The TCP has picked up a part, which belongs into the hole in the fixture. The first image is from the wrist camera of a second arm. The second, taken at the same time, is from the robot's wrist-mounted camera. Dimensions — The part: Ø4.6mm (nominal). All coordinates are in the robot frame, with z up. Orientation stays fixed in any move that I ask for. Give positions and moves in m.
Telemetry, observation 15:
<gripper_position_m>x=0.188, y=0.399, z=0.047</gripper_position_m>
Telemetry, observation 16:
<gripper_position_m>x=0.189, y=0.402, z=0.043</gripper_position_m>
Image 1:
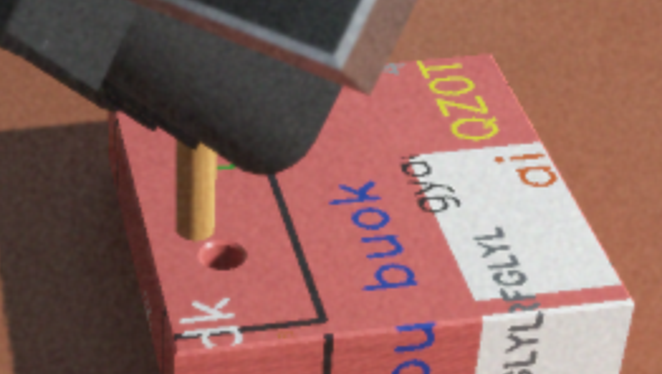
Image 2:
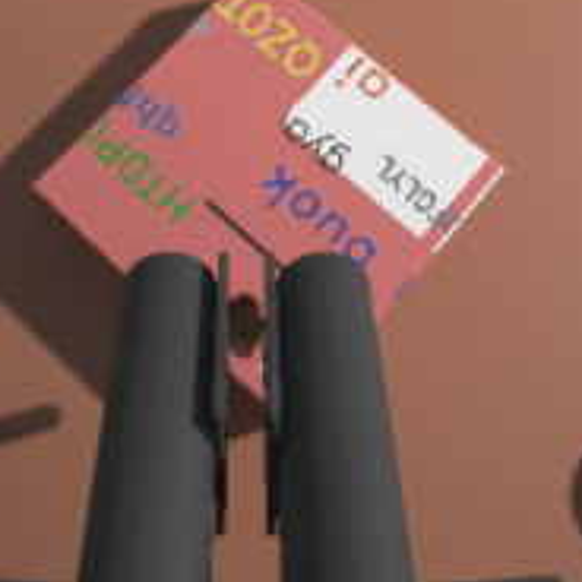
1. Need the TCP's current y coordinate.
0.402 m

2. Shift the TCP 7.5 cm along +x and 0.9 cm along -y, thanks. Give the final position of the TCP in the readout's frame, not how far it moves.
x=0.264, y=0.393, z=0.043

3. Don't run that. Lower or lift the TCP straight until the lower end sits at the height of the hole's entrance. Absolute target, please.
x=0.189, y=0.402, z=0.035
